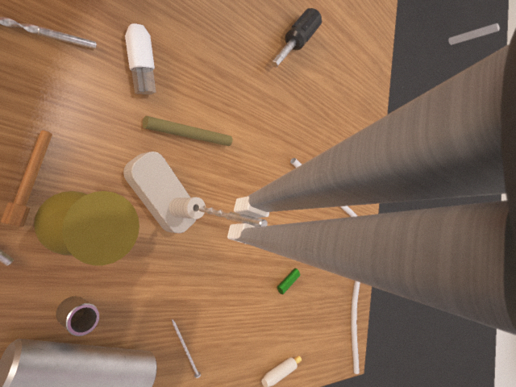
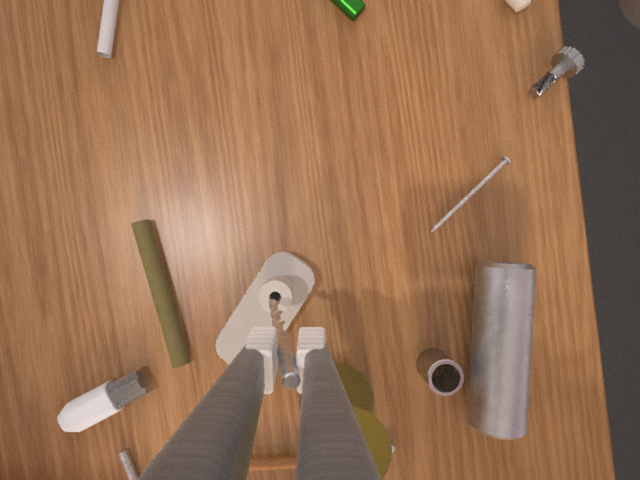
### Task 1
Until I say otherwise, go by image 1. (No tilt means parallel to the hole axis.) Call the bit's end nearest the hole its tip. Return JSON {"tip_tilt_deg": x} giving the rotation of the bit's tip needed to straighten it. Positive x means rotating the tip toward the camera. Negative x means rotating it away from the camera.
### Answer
{"tip_tilt_deg": 9}
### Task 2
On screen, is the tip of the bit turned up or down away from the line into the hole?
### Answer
up
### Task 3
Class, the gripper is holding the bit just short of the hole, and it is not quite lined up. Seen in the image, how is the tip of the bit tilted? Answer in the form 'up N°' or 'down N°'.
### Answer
up 6°
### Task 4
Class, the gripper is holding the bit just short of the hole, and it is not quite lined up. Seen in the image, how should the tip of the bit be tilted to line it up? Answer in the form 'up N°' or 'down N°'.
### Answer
down 6°
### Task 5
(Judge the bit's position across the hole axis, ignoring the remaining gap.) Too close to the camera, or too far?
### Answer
Too close.
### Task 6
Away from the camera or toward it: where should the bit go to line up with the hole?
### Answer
Away from it
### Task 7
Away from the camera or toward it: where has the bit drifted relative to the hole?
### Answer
Toward it
